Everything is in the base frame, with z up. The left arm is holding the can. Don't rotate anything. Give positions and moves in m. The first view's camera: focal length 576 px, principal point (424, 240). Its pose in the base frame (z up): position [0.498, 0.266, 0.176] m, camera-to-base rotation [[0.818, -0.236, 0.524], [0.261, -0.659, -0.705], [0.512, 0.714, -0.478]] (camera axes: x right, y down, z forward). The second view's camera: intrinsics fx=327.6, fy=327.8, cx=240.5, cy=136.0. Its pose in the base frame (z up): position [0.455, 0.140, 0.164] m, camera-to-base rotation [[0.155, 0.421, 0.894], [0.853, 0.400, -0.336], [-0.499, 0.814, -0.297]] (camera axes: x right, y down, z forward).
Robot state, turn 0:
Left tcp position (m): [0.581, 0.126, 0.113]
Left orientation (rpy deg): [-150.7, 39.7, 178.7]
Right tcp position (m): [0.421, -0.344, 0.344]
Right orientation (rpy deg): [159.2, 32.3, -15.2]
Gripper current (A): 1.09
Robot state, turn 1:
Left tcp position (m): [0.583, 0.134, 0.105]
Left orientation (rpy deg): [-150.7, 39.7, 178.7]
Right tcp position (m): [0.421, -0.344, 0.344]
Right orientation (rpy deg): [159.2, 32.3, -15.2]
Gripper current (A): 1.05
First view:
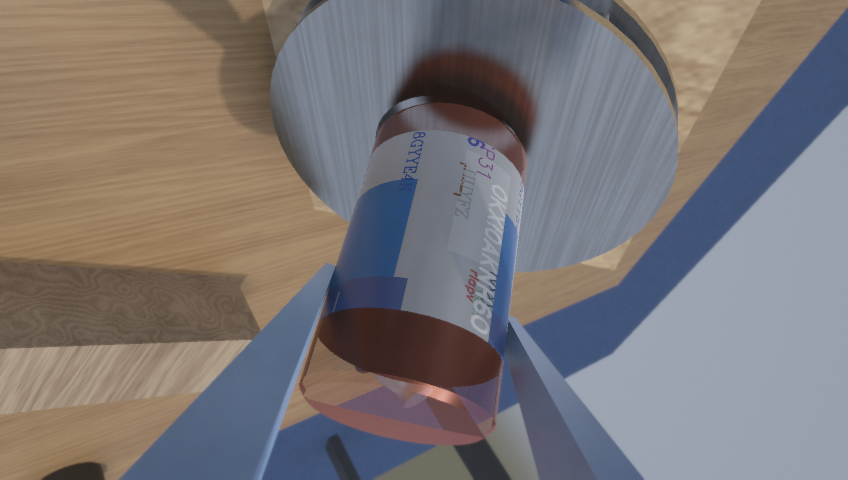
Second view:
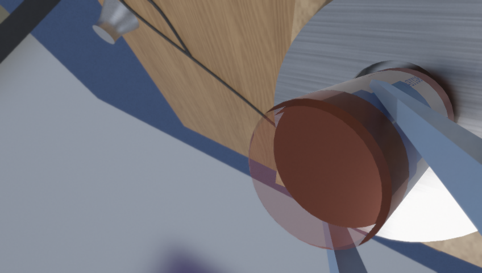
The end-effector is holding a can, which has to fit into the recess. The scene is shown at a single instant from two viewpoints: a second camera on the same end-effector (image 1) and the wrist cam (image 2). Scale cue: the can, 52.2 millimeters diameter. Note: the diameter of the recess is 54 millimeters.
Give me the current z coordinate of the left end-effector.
0.105 m
